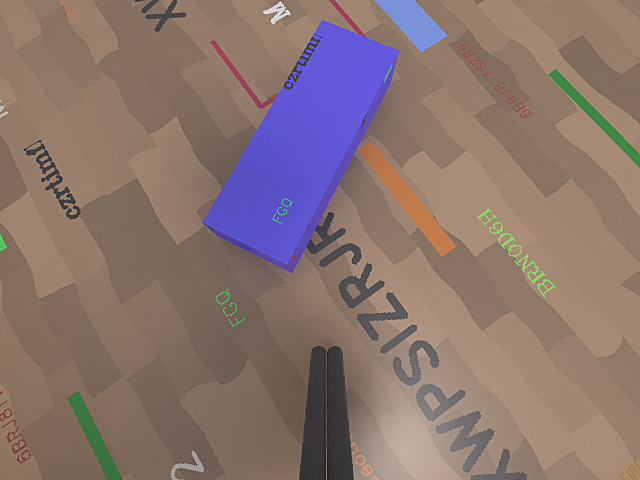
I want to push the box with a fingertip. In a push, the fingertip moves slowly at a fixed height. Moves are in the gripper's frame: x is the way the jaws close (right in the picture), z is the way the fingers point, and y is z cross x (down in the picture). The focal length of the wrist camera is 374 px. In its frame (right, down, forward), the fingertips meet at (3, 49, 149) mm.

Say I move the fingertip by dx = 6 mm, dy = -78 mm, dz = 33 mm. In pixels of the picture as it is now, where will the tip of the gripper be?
(340, 165)

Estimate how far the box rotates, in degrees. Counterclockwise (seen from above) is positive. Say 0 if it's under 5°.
0

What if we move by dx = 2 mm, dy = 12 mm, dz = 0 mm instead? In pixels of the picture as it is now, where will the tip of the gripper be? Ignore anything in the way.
(330, 389)

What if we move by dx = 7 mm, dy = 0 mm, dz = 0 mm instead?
(345, 362)
